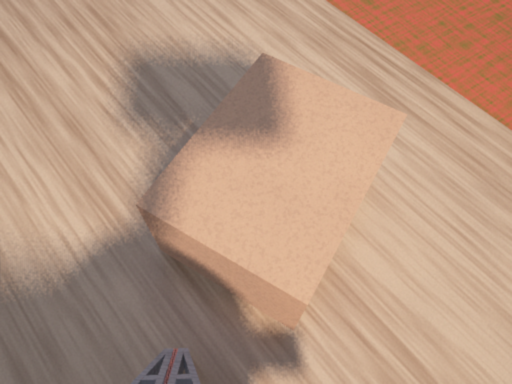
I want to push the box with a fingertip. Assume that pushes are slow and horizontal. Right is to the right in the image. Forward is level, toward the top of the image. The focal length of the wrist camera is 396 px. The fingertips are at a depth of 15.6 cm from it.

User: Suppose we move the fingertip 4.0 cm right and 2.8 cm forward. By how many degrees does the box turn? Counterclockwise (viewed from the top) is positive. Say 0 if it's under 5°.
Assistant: 12

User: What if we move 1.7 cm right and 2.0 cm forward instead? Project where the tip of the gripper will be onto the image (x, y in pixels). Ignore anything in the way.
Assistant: (221, 304)

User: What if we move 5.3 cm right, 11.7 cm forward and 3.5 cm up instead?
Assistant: (305, 73)
